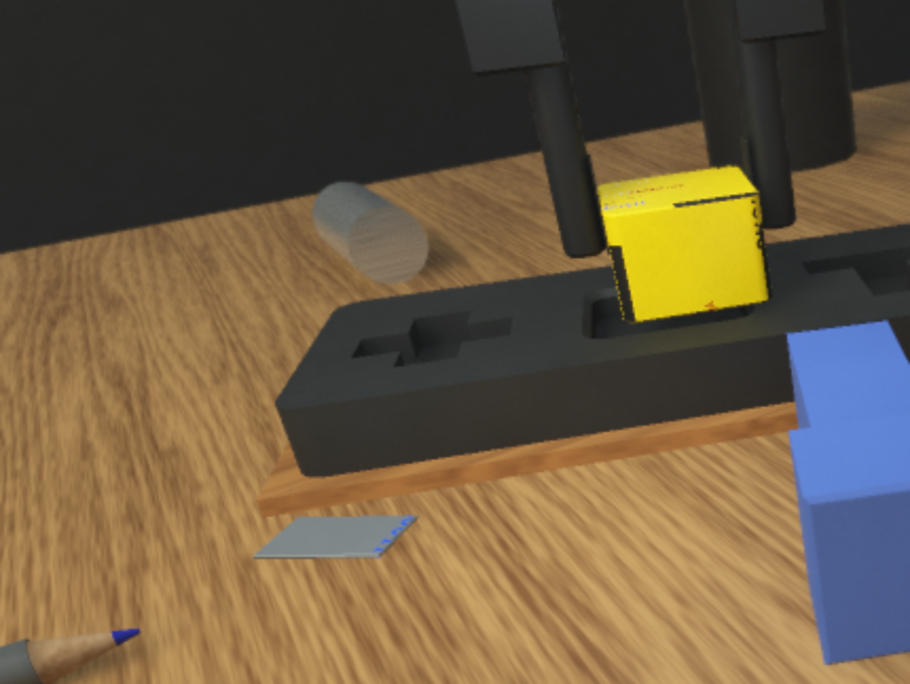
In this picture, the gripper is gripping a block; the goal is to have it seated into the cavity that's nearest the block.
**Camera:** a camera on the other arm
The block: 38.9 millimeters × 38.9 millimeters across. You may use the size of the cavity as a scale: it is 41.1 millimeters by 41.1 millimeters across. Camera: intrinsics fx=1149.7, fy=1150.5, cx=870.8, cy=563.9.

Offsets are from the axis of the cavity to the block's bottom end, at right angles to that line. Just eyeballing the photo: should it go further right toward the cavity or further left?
It should go further left.
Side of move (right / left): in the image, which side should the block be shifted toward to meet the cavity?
Left
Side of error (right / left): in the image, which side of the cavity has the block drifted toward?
Right
